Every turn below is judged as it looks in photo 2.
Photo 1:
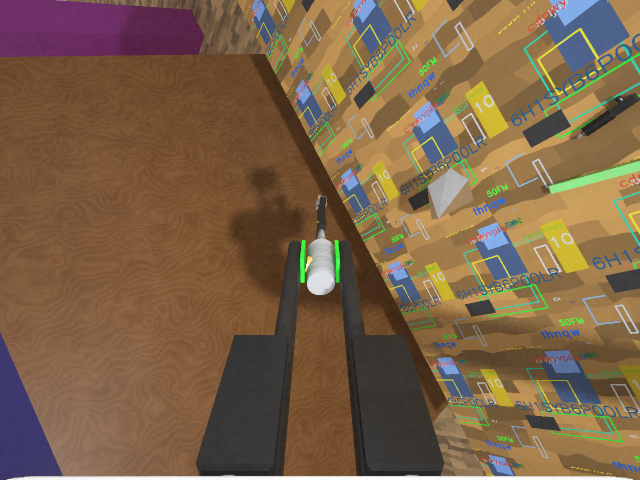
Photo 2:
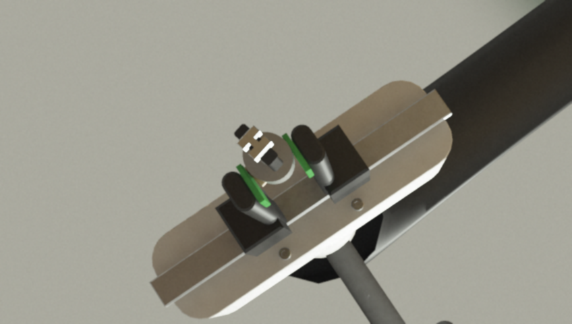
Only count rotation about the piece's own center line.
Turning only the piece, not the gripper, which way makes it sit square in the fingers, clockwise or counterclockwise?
Clockwise
